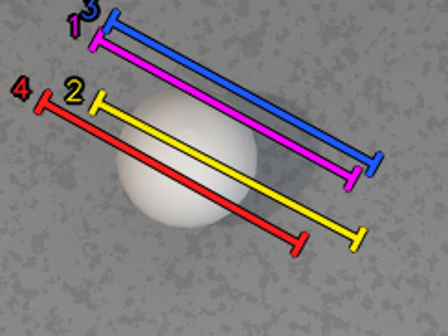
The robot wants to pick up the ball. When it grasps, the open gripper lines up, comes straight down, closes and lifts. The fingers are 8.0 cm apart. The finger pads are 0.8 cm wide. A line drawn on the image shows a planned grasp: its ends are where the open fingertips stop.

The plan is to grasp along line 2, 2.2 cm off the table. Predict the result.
It's held firmly, and lifts cleanly.
